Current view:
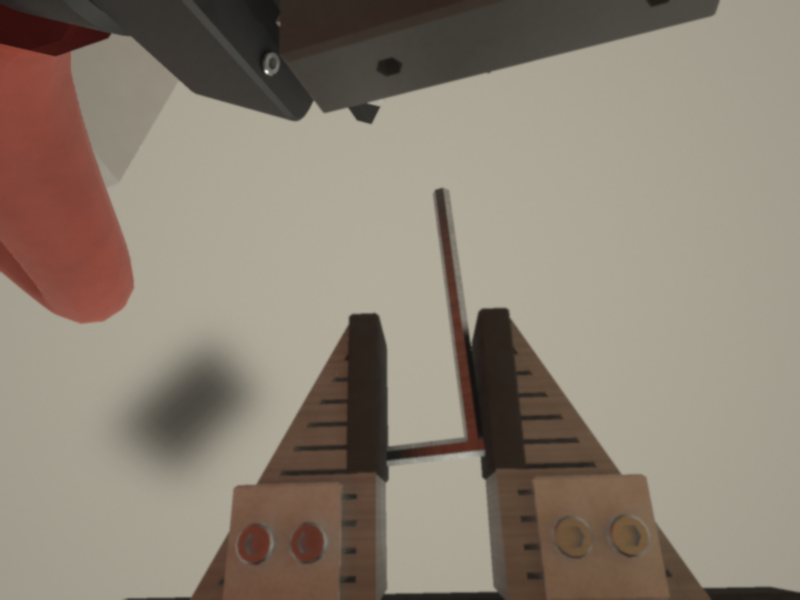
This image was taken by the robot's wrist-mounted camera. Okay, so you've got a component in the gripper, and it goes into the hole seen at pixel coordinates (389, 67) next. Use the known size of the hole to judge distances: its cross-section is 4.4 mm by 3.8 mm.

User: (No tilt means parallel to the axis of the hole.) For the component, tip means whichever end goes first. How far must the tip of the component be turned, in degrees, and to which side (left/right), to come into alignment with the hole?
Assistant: 2 degrees, right

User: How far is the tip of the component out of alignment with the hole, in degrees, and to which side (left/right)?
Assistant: 2 degrees, left

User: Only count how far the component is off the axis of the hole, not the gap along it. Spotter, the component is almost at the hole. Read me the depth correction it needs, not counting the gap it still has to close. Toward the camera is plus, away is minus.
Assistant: +33.2 mm

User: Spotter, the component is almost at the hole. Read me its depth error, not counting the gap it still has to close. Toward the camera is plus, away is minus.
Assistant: -33.2 mm

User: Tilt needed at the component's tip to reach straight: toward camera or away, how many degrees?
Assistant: Toward, 3°
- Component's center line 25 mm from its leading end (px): (455, 302)
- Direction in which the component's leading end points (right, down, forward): [-0.09, -0.94, 0.33]

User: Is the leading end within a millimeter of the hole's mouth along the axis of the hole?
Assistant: No
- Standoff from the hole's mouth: 4.9 mm
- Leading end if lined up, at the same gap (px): (390, 94)
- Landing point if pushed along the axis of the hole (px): (438, 170)
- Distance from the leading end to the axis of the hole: 34.1 mm
